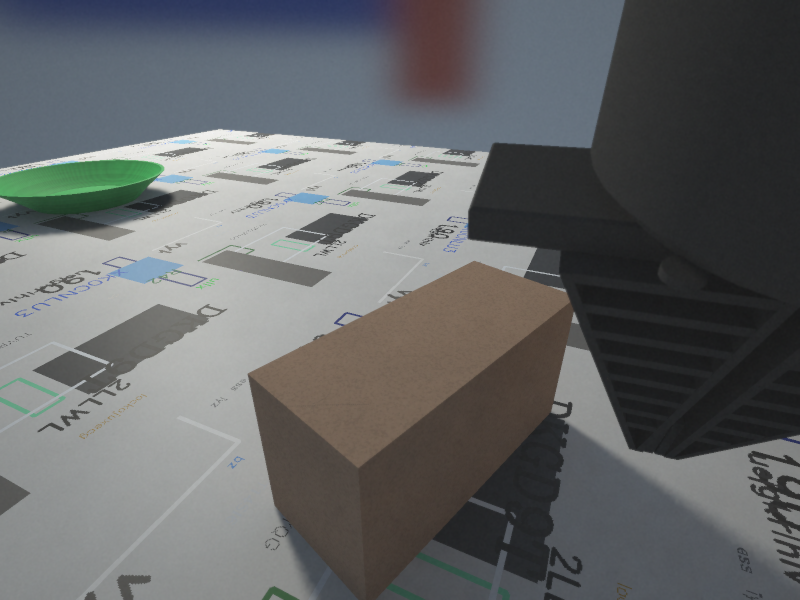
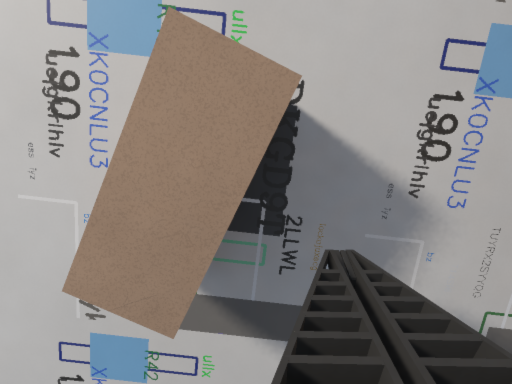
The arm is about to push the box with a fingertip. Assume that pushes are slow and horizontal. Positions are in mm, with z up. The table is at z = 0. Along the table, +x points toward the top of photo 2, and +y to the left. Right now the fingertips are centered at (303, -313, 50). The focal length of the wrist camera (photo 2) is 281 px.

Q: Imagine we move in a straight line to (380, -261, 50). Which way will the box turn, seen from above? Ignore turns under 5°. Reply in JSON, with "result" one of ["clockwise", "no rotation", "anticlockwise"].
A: {"result": "anticlockwise"}

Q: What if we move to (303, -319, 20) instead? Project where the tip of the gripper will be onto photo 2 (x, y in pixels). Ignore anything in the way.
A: (333, 229)

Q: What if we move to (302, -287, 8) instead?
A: (266, 223)
